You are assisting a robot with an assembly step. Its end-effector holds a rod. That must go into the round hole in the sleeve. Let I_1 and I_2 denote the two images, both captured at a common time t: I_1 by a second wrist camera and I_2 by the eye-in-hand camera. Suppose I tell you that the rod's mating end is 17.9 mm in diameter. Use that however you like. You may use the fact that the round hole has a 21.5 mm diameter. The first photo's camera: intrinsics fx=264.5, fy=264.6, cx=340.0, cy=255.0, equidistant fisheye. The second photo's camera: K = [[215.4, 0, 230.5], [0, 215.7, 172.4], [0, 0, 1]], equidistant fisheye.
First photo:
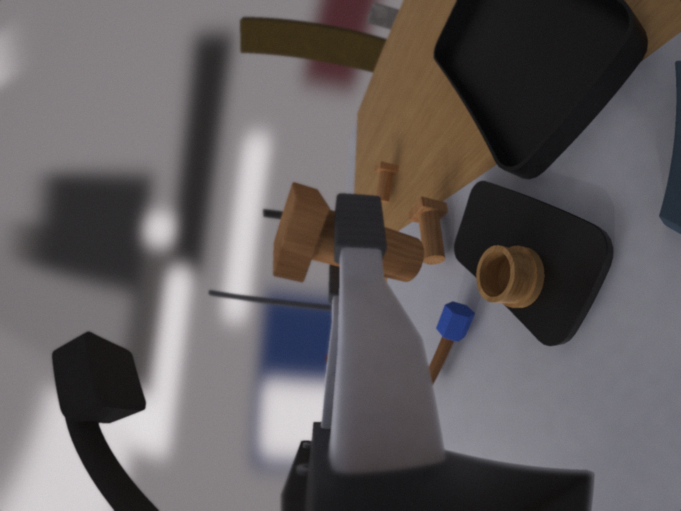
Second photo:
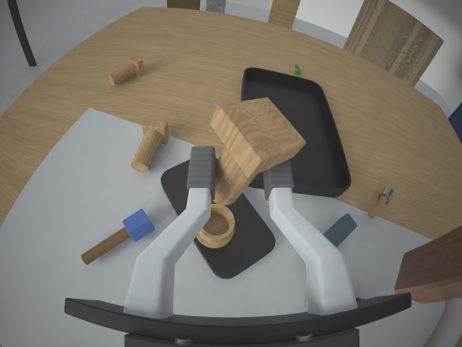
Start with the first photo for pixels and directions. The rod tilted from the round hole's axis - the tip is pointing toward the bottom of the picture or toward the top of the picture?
down
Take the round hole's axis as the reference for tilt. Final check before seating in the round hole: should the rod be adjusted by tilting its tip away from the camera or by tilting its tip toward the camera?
It should be adjusted by tilting its tip 8.9° toward the camera.
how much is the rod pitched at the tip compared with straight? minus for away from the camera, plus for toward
-8.9°
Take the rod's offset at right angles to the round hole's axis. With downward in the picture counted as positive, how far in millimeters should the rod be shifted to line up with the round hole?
+1 mm
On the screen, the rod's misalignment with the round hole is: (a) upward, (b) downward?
(a) upward
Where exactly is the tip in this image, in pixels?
(409, 259)
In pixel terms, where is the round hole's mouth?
(494, 273)
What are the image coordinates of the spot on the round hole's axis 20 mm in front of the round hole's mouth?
(461, 269)
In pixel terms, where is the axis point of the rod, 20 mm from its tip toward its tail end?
(364, 246)
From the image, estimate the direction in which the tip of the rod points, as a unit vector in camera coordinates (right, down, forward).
[0.91, 0.23, 0.34]
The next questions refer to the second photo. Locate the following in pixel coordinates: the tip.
(222, 189)
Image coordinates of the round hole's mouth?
(216, 221)
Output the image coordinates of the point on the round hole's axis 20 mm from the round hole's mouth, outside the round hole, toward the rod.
(218, 210)
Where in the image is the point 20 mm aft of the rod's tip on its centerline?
(235, 169)
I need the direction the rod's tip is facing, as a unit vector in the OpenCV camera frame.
[-0.32, 0.52, 0.79]
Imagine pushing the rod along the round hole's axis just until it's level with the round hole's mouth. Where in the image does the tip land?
(216, 219)
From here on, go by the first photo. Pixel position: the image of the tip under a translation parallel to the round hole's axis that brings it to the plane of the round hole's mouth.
(493, 271)
